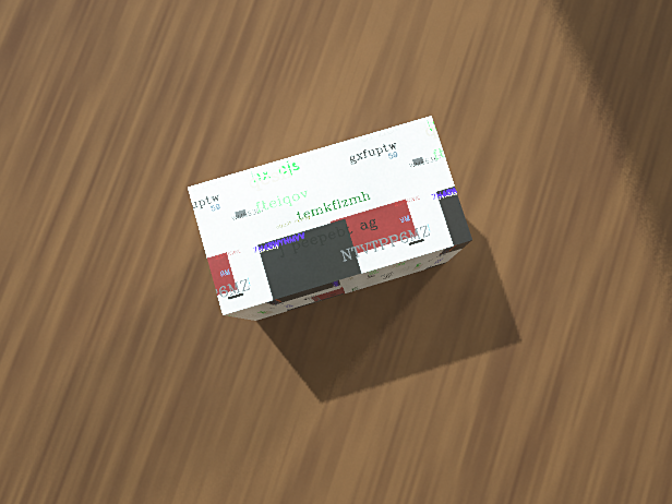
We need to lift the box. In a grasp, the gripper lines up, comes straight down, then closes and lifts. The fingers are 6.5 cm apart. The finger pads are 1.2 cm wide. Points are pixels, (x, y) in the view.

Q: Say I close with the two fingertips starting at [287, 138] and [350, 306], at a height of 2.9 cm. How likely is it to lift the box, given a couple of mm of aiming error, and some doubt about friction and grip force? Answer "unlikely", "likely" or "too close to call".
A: likely
